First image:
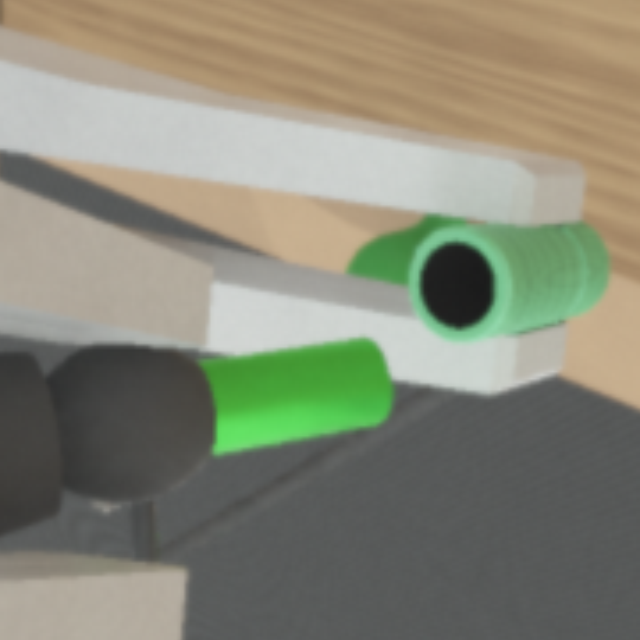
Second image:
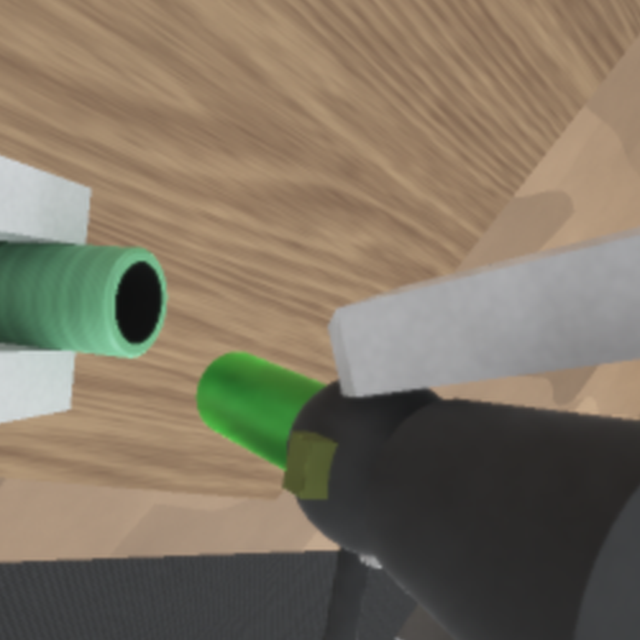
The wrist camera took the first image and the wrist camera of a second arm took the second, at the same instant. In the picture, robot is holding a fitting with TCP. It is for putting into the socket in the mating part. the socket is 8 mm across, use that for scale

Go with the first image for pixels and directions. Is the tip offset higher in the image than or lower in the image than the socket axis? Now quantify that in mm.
Lower, 6.3 mm
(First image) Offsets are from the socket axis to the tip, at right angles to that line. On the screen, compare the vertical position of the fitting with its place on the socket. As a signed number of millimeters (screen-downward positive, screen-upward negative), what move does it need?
-6.3 mm
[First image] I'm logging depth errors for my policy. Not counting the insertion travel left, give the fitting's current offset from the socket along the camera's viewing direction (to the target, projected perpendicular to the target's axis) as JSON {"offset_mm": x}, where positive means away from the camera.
{"offset_mm": 3.4}
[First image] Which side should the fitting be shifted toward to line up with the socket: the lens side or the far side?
the lens side
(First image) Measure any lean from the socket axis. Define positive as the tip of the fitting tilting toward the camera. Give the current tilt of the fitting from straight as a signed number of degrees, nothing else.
31
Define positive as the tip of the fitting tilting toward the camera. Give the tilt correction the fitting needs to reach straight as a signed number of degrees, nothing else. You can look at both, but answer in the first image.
-31
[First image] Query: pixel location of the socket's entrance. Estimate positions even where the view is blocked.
(457, 285)
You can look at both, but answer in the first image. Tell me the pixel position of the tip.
(373, 379)
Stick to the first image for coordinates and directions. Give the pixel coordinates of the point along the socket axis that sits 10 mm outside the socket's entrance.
(398, 295)
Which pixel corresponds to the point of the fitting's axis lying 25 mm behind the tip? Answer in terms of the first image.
(70, 429)
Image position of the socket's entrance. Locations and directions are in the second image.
(139, 302)
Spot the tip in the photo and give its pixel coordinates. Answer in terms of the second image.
(231, 391)
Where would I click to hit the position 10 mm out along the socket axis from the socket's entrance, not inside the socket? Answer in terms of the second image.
(231, 310)
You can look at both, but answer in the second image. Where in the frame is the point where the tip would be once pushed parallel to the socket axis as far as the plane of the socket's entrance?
(126, 378)
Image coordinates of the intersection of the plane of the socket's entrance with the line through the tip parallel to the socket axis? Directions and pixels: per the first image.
(440, 361)
